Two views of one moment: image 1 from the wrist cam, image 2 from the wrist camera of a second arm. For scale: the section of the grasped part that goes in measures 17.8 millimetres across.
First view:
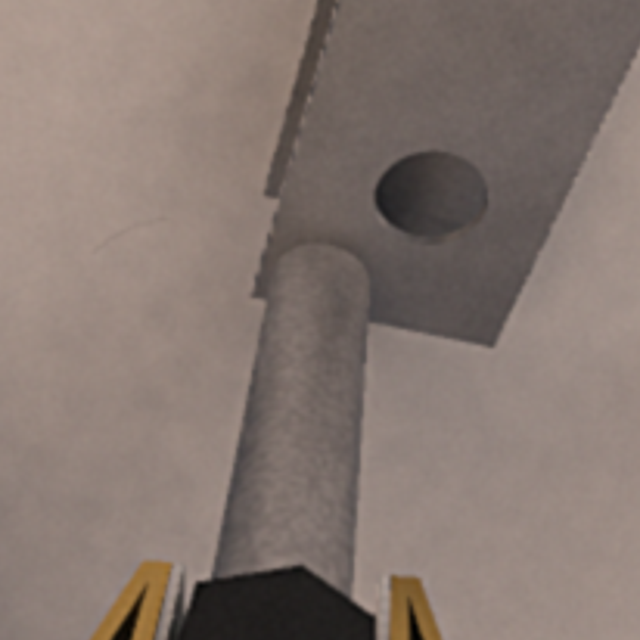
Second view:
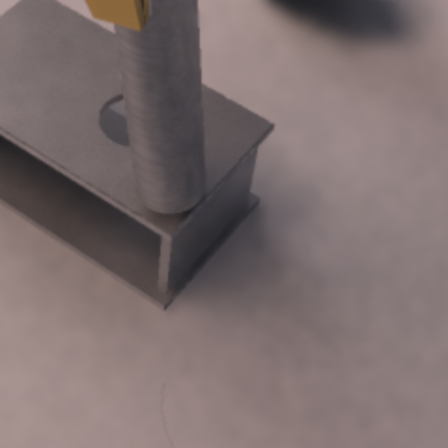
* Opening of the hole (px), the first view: [431, 199]
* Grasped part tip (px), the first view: [320, 285]
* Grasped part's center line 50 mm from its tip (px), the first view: [295, 483]
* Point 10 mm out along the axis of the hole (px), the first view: [434, 234]
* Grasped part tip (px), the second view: [171, 185]
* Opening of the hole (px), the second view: [135, 119]
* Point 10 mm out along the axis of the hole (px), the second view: [136, 93]
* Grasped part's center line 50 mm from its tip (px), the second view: [158, 40]
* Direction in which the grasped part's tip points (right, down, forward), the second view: [0.02, 0.61, 0.79]
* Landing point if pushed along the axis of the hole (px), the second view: [170, 191]
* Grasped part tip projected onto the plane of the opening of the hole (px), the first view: [320, 277]

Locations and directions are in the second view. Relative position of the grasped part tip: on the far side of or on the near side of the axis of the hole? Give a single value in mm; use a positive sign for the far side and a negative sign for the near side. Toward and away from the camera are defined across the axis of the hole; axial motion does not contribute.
-24

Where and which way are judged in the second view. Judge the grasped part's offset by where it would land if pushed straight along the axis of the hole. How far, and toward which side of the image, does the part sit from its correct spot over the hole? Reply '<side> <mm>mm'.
right 10mm

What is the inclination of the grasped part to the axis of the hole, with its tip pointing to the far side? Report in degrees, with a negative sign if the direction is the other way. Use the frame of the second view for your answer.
0

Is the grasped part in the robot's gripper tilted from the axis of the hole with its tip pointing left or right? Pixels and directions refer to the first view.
Right

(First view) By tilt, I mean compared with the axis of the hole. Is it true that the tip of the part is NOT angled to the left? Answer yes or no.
yes

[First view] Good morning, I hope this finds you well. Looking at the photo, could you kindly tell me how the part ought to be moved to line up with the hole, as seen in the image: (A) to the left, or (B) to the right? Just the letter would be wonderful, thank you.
B

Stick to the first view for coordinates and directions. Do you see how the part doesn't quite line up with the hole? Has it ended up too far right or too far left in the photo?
It's ended up too far left.
